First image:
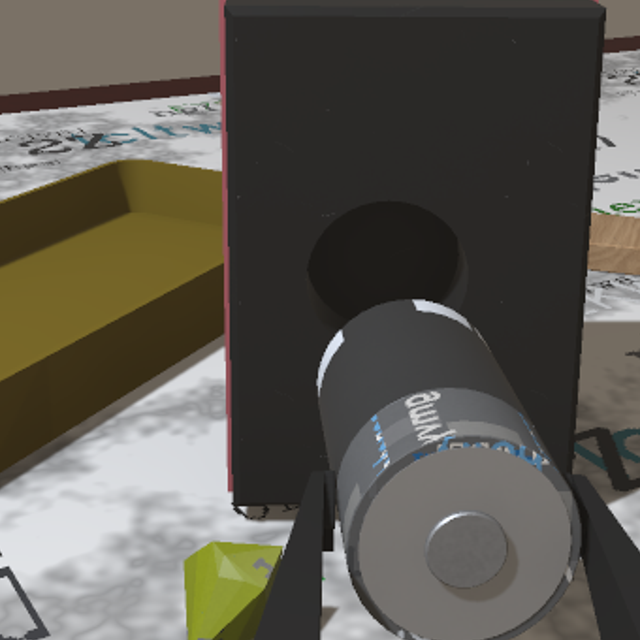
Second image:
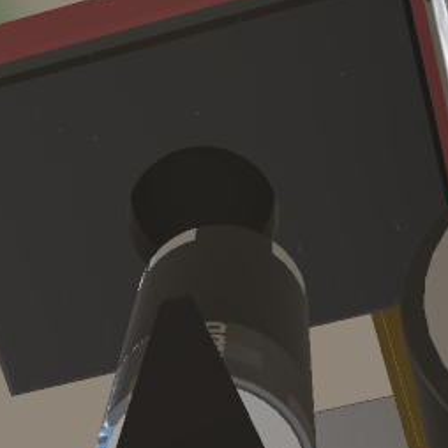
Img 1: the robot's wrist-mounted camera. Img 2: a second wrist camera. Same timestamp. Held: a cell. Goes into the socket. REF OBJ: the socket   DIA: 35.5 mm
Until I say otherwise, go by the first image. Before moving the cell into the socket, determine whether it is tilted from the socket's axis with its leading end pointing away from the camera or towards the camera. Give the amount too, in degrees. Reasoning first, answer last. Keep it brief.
If it were straight, the cell would be seen about 25° from end-on
It's seen about 23° from end-on
Its rear end leans 25 - 23 = 2° towards the camera, so its leading end points away from the camera
=> 2° away

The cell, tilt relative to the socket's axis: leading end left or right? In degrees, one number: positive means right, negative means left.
-3

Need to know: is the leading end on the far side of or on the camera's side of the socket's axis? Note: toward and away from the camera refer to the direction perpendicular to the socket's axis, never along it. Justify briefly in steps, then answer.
The first image: leading end at (406, 384), socket at (387, 278)
The second image: leading end at (222, 303), socket at (202, 218)
Let g be the gap along the axis, d the offset away from the first image's camera, and s the offset to the right in the first image
s ≈ -0.7 mm
In the first image it looks 19.7 mm out along the axis: 0.35 g + 0.94 d = 19.7
In the second image it looks 16.6 mm out along the axis: 0.37 g - 0.41 d - 0.83 s = 16.6
Solving: g = 47.1 mm, d = 3.4 mm
=> far side
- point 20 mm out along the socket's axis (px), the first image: (394, 312)
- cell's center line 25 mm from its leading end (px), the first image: (426, 439)
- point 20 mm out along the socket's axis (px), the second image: (203, 252)
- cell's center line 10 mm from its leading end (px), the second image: (220, 325)
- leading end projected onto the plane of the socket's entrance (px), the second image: (217, 214)
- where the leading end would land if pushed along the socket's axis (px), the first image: (387, 294)
